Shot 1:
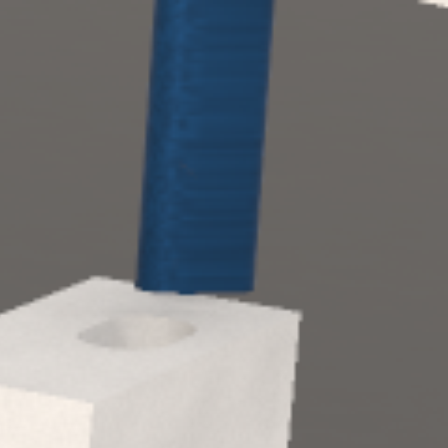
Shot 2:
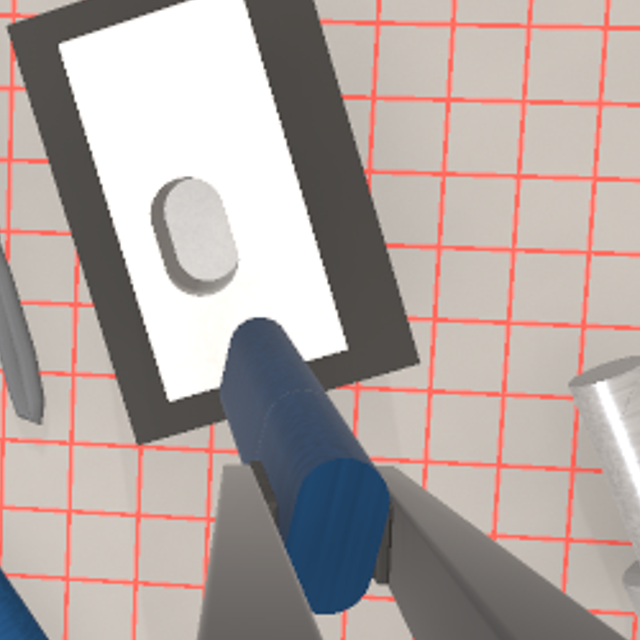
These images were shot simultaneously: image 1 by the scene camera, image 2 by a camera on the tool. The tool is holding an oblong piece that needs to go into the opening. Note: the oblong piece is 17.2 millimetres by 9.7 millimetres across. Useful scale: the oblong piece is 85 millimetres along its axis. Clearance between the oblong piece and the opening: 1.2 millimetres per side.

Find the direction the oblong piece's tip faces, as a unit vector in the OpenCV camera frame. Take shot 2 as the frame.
[0.02, -0.20, 0.98]
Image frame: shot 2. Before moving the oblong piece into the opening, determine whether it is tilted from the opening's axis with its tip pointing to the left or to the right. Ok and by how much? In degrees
Left, 5°
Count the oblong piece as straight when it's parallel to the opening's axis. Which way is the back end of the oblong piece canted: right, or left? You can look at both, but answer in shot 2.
It's canted right.
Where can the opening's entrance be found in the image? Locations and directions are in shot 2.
[194, 236]
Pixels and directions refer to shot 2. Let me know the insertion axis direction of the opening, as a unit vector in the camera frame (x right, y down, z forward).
[0.11, -0.12, 0.99]
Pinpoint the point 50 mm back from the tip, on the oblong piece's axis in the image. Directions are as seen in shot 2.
[292, 449]
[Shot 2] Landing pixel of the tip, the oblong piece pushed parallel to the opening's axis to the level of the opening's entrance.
[254, 368]
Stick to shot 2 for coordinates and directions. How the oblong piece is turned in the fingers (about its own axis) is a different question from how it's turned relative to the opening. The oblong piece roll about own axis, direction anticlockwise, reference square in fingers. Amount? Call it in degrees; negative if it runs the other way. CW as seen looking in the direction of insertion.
-11
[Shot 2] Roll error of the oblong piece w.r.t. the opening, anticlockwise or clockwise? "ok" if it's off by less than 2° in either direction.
Clockwise
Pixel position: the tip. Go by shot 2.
[254, 368]
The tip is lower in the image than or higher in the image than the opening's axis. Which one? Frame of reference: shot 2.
Lower
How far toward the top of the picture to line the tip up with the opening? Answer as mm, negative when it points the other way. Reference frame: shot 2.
+21.2
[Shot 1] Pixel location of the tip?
[194, 289]
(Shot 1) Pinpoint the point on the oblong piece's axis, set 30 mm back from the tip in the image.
[210, 62]
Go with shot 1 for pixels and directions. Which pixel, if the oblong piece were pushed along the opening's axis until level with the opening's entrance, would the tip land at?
[194, 296]
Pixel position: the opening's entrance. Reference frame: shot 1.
[137, 332]
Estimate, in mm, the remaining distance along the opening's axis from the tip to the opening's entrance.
1.0 mm
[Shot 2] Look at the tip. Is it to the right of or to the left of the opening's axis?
Right
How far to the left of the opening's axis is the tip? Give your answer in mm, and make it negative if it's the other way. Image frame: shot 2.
-9.9
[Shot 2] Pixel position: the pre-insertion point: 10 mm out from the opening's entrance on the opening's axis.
[191, 239]
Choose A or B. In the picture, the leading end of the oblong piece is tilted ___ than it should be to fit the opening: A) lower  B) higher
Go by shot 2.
B
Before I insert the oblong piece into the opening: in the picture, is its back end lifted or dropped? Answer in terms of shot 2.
Dropped
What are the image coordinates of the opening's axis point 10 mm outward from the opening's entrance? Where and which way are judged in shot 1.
[143, 257]
